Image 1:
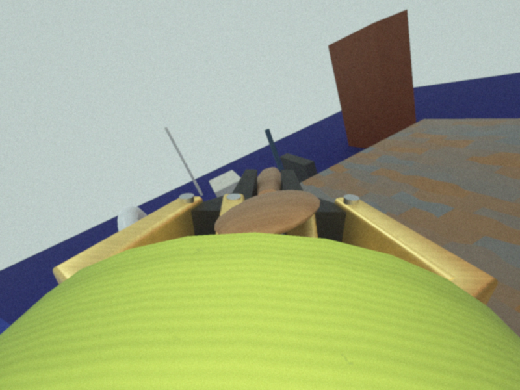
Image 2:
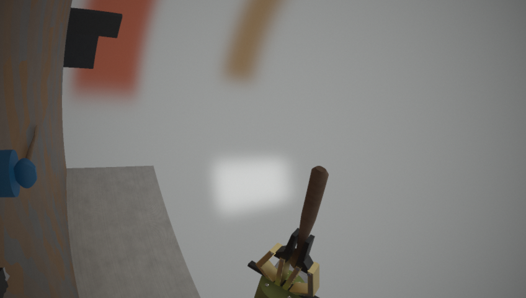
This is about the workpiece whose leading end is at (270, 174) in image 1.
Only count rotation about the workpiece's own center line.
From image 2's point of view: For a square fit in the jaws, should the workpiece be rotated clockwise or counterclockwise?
Counterclockwise
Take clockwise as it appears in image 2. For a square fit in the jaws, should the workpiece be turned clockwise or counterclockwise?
Counterclockwise
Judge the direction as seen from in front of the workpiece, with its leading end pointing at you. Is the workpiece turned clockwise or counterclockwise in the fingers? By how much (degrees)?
Clockwise, 14 degrees
